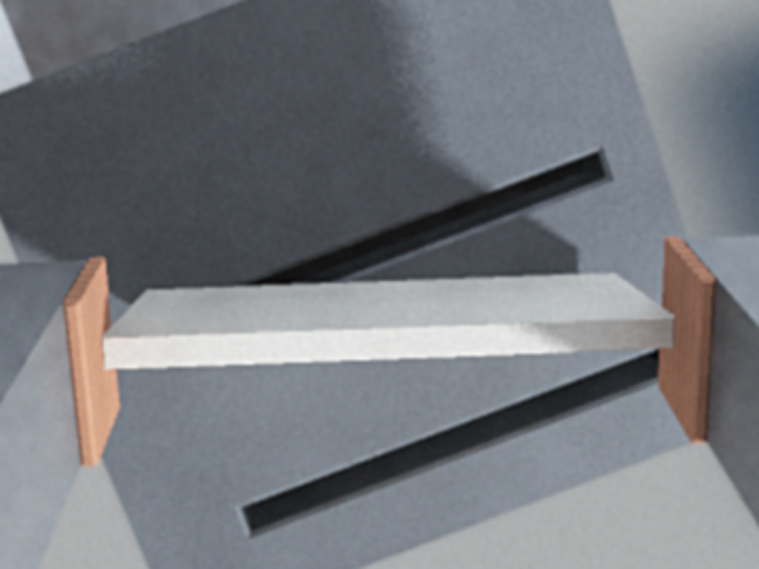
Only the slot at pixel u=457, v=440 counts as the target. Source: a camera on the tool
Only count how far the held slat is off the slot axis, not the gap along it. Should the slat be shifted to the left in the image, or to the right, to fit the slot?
It should be shifted to the right.
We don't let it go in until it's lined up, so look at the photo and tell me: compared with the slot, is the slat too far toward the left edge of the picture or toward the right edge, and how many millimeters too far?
Toward the left edge, 11 mm
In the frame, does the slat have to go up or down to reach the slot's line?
It has to go down in the frame.
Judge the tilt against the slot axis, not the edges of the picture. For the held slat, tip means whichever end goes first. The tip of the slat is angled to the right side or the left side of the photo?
It is angled to the right side.
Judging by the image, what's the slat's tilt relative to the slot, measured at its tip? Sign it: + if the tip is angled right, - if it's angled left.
3°
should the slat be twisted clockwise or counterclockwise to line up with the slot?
counterclockwise
